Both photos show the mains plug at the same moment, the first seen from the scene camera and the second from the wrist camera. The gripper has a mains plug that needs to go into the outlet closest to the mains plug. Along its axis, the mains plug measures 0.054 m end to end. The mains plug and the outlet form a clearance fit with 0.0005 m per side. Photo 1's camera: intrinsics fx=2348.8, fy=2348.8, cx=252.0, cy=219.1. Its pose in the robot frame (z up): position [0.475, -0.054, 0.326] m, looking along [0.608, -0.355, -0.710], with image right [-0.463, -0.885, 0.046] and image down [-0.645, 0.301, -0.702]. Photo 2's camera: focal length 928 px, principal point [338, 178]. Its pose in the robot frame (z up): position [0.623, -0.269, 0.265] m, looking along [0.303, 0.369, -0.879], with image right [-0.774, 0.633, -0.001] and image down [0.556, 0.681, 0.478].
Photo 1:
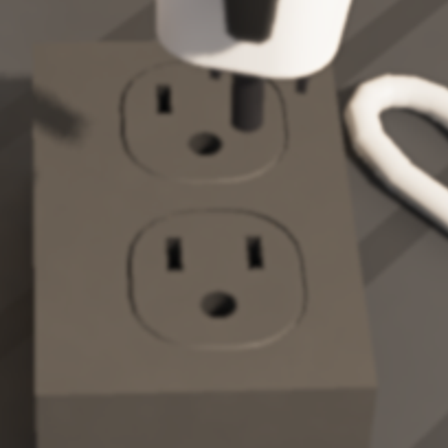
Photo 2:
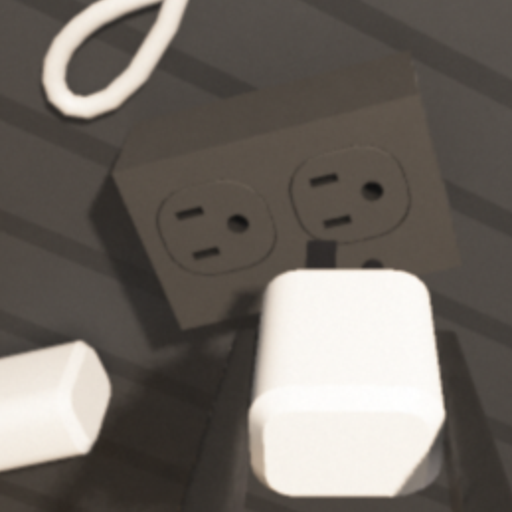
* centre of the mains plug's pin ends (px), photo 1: [254, 97]
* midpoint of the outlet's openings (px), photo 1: [216, 277]
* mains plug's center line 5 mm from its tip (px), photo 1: [255, 71]
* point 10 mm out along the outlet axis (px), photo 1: [218, 232]
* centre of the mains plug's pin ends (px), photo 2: [345, 266]
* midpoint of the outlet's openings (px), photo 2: [349, 196]
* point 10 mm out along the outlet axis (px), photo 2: [350, 216]
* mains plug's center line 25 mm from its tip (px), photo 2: [346, 340]
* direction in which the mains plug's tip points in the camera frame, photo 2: [0.00, -0.49, 0.87]
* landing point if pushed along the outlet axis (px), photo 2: [344, 182]
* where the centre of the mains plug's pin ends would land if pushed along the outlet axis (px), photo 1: [243, 275]
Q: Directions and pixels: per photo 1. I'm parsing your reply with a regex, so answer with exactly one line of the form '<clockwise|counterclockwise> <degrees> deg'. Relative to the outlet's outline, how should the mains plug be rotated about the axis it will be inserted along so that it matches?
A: counterclockwise 16 deg
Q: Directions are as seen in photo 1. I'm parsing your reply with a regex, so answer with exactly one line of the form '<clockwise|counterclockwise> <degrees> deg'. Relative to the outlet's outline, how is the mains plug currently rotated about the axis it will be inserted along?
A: clockwise 16 deg
